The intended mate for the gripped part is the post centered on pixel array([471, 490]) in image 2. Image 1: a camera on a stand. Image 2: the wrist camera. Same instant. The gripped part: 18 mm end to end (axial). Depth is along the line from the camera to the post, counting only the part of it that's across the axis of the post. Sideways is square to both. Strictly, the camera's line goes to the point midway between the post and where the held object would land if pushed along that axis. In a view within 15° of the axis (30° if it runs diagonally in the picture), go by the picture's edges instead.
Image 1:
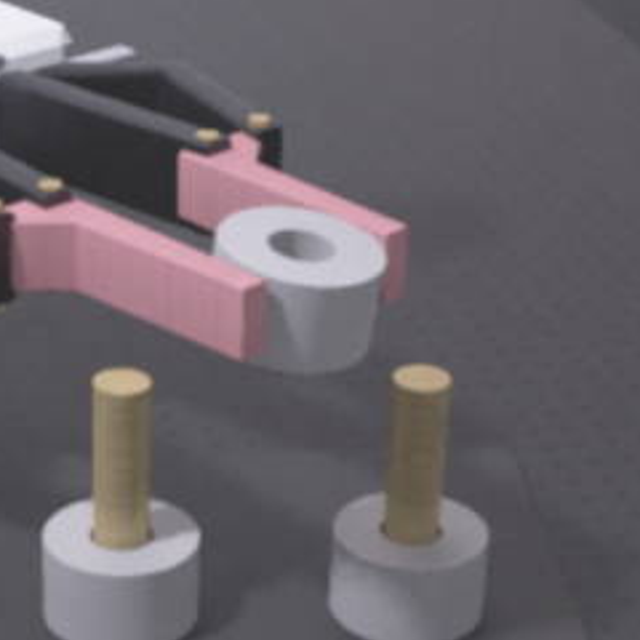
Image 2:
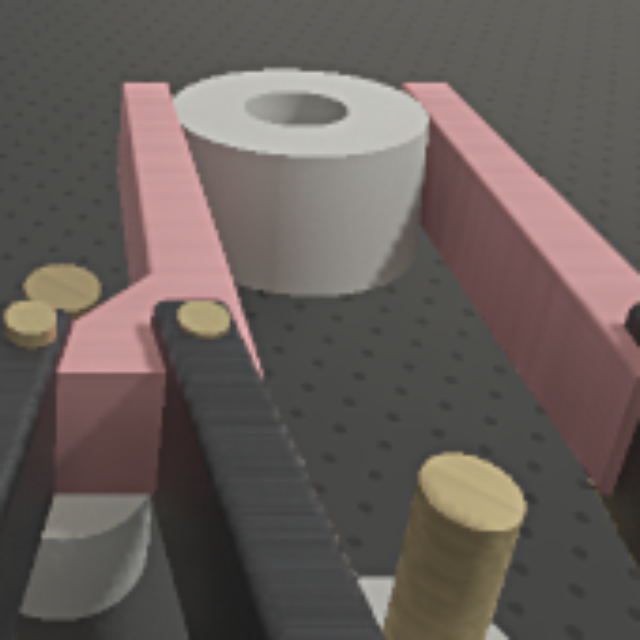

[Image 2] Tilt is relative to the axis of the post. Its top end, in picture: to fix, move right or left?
right
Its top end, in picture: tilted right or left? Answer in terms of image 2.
left
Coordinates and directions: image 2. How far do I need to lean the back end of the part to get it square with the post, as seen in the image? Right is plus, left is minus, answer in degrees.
6°
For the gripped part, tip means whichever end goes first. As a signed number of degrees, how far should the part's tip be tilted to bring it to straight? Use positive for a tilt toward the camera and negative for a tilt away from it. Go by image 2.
-5°
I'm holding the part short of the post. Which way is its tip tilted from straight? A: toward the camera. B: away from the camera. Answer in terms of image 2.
A
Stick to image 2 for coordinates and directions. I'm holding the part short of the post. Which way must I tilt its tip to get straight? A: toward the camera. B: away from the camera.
B
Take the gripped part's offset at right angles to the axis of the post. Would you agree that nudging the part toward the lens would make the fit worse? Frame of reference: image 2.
No
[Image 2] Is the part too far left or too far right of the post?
left
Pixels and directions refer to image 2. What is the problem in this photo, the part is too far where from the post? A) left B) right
A
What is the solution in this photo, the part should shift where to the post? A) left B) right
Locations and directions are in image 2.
B
